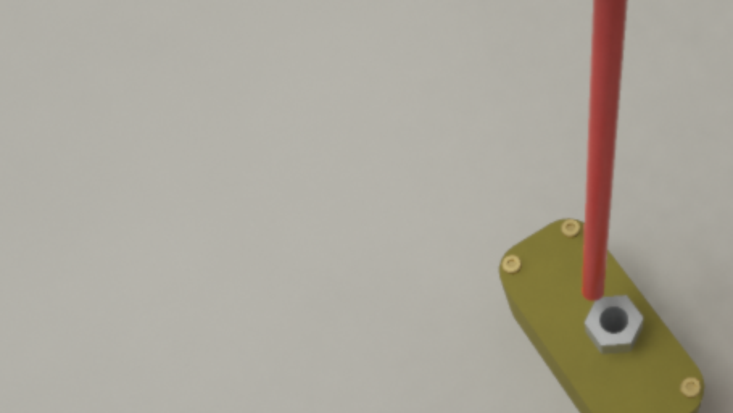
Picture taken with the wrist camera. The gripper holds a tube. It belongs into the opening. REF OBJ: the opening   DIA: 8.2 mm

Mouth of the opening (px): (613, 320)
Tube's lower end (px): (593, 291)
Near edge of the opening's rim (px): (614, 333)
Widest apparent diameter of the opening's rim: 29 px
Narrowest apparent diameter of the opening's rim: 27 px
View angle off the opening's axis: 21°
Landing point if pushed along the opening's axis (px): (593, 301)
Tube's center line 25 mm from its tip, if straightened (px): (589, 252)
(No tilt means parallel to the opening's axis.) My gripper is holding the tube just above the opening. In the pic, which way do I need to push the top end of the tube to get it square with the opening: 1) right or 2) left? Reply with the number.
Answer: 2
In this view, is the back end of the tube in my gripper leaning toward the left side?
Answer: No
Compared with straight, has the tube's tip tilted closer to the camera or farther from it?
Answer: Closer to the camera.
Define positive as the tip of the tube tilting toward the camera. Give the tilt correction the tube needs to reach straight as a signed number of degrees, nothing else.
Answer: -9
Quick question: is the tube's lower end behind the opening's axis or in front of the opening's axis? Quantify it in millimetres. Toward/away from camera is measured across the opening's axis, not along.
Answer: Behind, 6 mm
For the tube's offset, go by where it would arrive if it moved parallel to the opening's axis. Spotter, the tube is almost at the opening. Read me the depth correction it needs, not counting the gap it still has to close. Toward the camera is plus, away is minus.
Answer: +6 mm
